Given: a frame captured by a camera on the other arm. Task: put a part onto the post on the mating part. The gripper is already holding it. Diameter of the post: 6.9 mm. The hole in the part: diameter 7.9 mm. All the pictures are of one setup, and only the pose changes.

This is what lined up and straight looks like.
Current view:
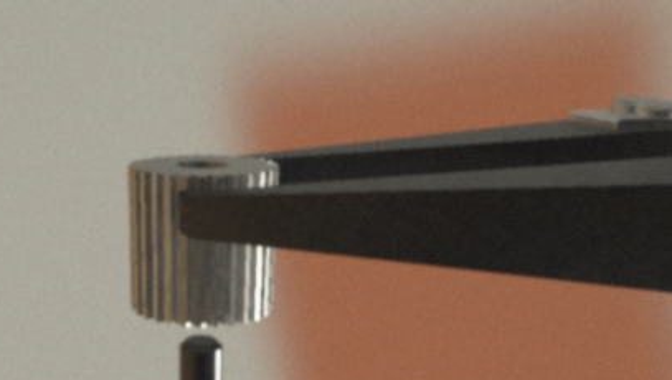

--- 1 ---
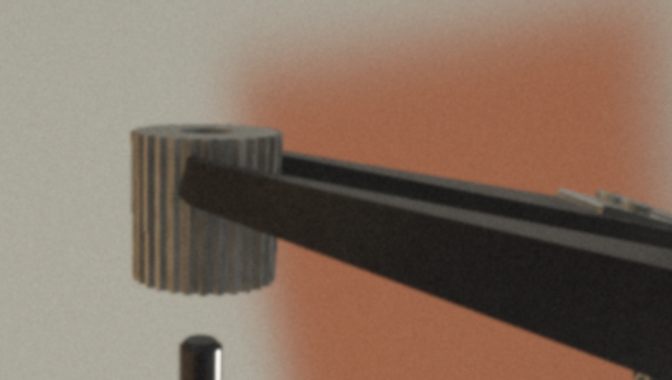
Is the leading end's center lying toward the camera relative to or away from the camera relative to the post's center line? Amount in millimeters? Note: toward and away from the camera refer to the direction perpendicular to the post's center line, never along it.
0.2 mm toward
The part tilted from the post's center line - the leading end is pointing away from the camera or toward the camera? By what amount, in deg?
0°
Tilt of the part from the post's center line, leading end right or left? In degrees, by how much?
1° left
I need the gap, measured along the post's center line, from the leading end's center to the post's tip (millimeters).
10.3

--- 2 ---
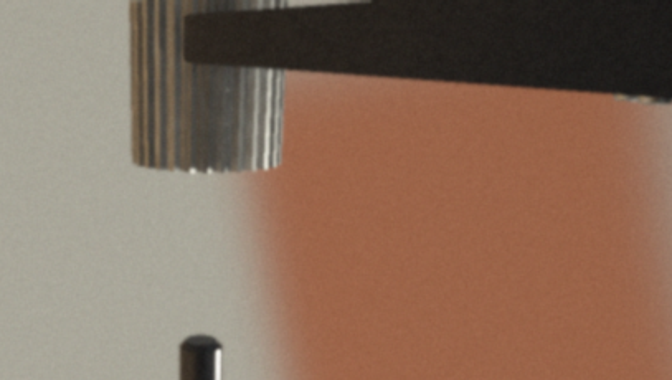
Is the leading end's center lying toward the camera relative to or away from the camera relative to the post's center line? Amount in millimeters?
1.2 mm away
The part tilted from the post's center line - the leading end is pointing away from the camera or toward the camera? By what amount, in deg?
0°
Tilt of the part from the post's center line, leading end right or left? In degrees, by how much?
0°
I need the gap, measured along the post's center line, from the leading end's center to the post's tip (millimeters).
27.0

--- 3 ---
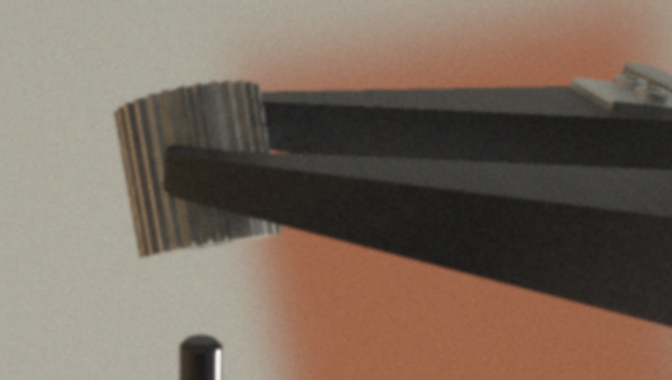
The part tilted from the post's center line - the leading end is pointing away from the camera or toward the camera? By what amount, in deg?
15° toward
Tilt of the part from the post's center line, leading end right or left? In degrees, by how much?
10° right
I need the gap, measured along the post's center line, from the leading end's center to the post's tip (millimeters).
14.9

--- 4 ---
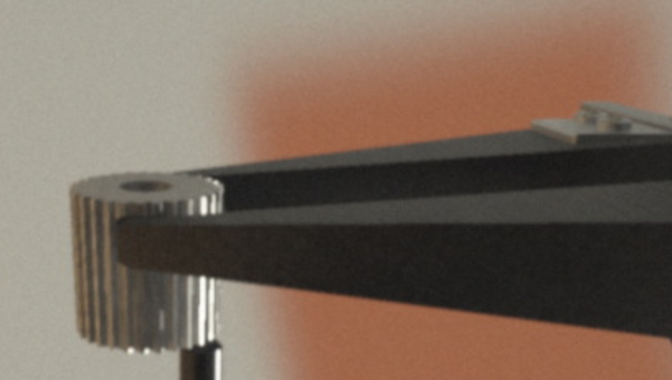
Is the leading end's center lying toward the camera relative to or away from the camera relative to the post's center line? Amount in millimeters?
3.0 mm toward
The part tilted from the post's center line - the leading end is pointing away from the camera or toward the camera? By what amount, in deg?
2° away
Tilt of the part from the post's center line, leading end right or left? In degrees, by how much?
0°
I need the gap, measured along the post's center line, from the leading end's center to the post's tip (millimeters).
3.2

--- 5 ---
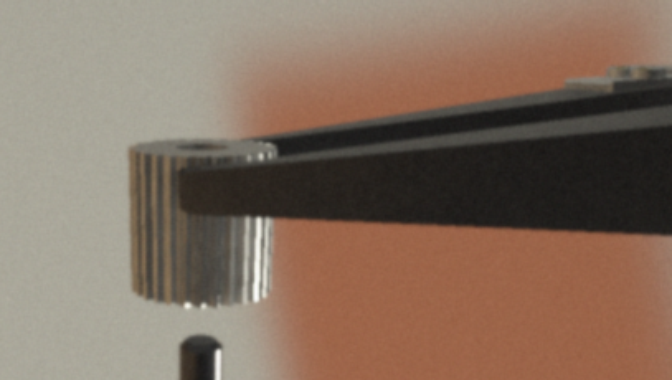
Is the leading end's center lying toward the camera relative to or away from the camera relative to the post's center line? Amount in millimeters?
2.5 mm away
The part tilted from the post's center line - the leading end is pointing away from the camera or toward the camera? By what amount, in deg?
0°
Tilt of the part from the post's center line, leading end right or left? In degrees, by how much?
0°
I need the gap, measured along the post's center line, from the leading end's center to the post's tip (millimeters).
7.7

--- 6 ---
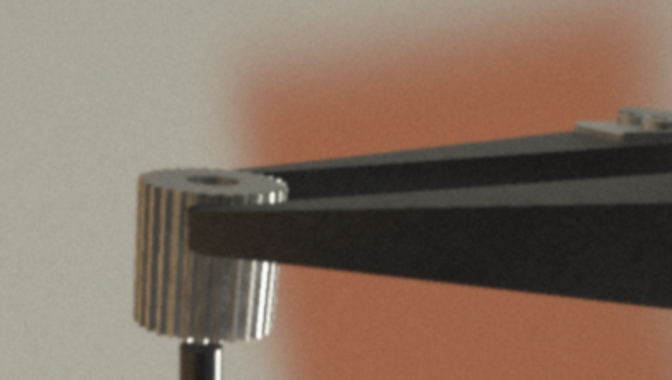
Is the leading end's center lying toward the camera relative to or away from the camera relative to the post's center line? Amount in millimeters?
0.4 mm toward
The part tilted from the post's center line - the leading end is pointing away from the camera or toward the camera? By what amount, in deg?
1° away
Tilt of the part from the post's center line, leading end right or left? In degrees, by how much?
3° left
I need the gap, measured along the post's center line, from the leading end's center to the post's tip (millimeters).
3.5

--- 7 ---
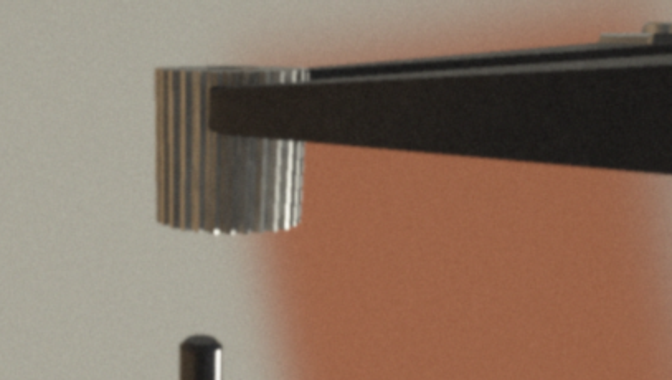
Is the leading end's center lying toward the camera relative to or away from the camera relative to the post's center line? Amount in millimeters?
2.2 mm away
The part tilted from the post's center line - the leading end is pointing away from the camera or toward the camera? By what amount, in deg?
0°
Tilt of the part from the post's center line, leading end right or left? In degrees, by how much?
0°
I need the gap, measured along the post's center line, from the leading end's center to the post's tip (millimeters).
18.5
